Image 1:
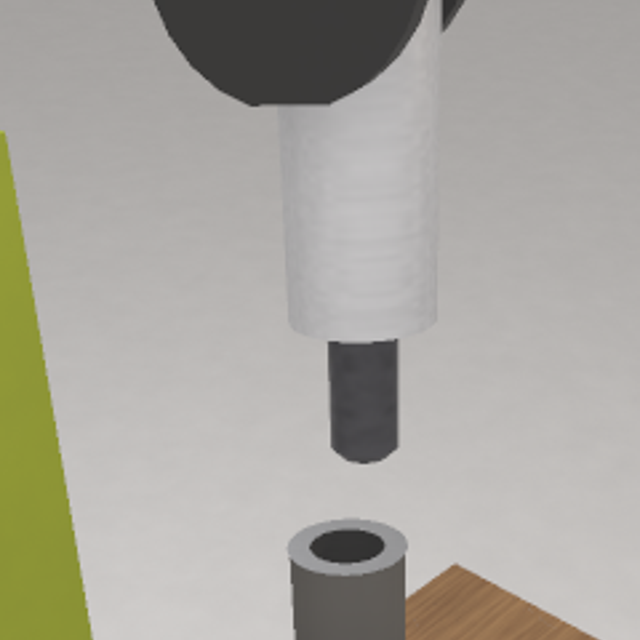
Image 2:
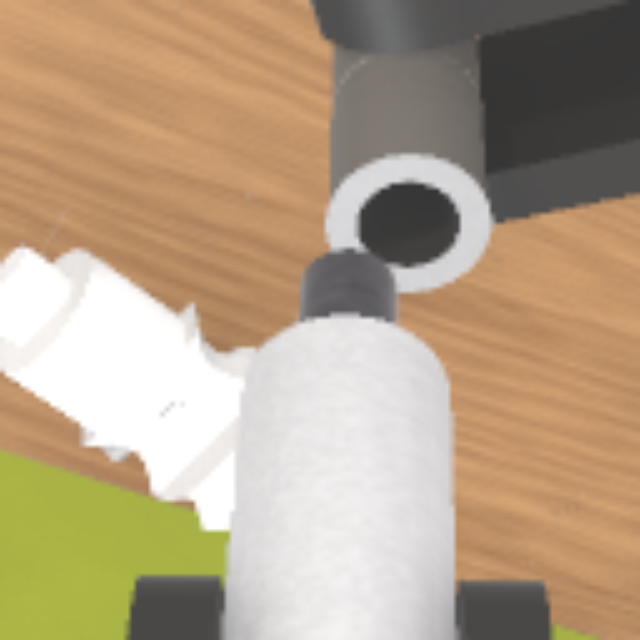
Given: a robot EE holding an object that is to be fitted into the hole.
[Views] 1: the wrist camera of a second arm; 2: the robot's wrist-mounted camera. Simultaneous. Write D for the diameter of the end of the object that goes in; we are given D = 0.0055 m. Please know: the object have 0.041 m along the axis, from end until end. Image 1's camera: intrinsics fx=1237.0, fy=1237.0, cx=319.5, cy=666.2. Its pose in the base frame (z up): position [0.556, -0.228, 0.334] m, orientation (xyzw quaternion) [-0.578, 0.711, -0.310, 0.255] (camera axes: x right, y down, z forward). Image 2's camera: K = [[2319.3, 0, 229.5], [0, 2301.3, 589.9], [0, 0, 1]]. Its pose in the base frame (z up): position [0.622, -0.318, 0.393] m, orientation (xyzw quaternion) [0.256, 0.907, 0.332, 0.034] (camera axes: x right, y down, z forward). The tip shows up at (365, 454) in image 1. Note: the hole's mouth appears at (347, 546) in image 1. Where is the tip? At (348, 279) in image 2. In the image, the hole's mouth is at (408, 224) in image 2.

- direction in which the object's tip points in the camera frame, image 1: [0.04, 0.84, 0.54]
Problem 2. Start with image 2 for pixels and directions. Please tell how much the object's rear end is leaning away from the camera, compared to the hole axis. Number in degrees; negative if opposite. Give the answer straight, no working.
0
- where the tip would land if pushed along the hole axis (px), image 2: (349, 214)
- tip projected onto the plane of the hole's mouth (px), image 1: (366, 528)
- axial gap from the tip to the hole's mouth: 6.7 mm
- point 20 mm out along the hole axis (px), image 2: (412, 437)
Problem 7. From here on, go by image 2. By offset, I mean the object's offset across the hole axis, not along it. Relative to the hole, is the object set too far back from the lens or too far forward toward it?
Too far forward toward the lens, 0.8 mm.
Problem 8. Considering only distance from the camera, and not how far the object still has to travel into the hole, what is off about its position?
It is too close to the camera
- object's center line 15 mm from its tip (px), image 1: (361, 265)
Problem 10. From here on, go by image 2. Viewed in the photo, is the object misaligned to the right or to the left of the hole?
Left
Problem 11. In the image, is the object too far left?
Yes
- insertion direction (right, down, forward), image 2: [0.04, -0.69, 0.72]
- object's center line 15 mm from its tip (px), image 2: (344, 446)
